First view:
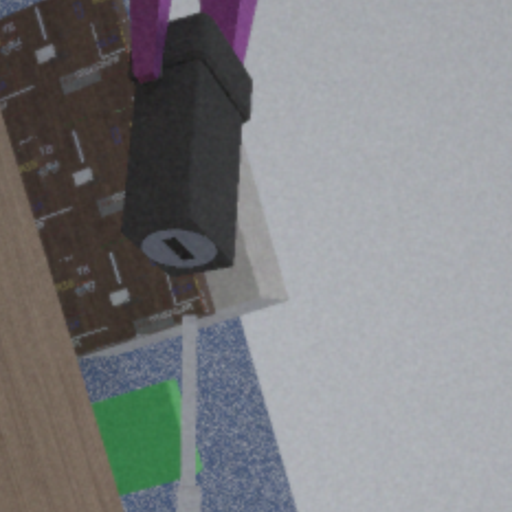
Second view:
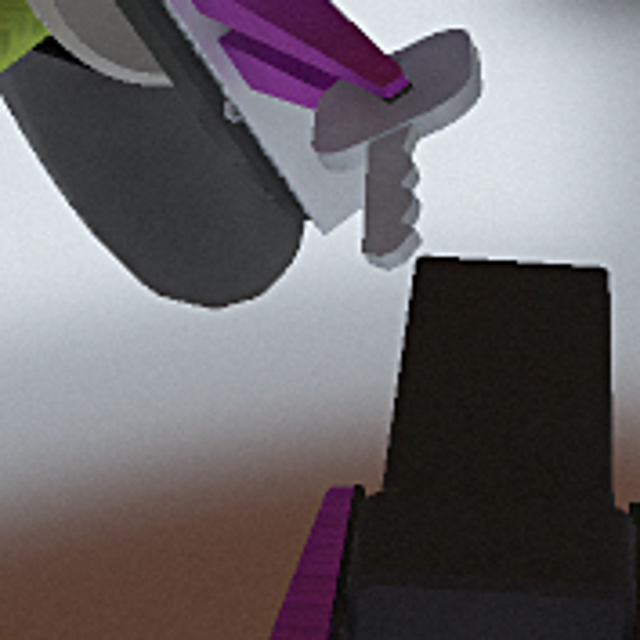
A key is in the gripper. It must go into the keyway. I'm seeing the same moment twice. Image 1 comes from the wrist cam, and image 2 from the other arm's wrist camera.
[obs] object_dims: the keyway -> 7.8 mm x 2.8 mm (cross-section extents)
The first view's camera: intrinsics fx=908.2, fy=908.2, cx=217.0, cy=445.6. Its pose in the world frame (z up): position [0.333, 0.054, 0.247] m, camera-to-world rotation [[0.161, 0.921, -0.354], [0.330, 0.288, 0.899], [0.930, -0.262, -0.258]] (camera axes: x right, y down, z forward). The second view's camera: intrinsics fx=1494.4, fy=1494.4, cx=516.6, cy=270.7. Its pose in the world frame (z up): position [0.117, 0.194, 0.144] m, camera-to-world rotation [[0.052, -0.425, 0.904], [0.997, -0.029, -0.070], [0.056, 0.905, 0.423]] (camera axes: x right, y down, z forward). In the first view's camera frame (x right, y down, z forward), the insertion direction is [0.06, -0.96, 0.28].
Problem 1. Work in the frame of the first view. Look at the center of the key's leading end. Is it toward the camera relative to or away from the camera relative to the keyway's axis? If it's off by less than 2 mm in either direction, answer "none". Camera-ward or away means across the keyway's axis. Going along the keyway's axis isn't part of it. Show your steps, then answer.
The first view: leading end at [189, 319], keyway at [179, 248]
The second view: leading end at [393, 260], keyway at [509, 315]
Let g be the gap along the axis, d the offset away from the first view's camera, and s the offset to the right in the first view
s ≈ 2.5 mm
In the first view it looks 10.1 mm out along the axis: 0.88 g + 0.48 d = 10.1
In the second view it looks -13.3 mm across the axis (right is positive): 0.87 d + 0.5 s = -13.3
Solving: g = 20.6 mm, d = -16.7 mm
=> toward
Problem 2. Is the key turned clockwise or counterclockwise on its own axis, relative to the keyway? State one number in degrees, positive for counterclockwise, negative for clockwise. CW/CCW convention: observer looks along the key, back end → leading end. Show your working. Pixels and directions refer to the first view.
Across its leading end, its midline runs from [182, 318] to [196, 319]
Matched to the keyway, that would run from [183, 320] to [195, 317]
So it's rolled about 28° clockwise
=> -28
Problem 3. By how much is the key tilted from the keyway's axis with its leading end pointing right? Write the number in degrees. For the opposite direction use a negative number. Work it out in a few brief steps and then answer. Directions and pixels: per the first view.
Leading end at [189, 319]
20 mm back along its center line: [188, 440]
If it were straight, that would be at [180, 446]
The difference has a component of 7.3 px right
At about 7.04 px/mm, that's 7.3 / 7.04 = 1.0 mm
Its back end leans asin(1.0 / 20) = 3° that way, so its leading end points left
=> -3
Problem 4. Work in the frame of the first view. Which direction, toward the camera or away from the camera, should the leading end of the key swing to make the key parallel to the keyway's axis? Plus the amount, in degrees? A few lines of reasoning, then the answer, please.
Leading end at [189, 319]
20 mm back along its center line: [188, 440]
If it were straight, that would be at [180, 446]
The difference has a component of 5.4 px toward the camera
At about 2.01 px/mm, that's 5.4 / 2.01 = 2.7 mm
Its back end leans asin(2.7 / 20) = 8° that way, so its leading end points away from the camera
=> toward, 8°
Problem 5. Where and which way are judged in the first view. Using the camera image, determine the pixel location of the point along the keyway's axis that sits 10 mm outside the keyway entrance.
[175, 301]
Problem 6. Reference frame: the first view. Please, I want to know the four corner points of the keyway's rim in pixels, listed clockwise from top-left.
[161, 239], [175, 236], [196, 257], [182, 260]
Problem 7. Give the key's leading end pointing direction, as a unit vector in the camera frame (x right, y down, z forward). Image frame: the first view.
[0.00, -0.91, 0.41]
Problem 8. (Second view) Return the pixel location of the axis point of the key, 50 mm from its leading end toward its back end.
[397, 70]
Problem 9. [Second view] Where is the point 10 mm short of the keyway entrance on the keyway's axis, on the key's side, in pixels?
[513, 251]
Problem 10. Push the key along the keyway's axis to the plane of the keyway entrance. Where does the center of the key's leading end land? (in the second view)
[372, 387]
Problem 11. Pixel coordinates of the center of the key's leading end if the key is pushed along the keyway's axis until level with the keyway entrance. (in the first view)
[198, 197]
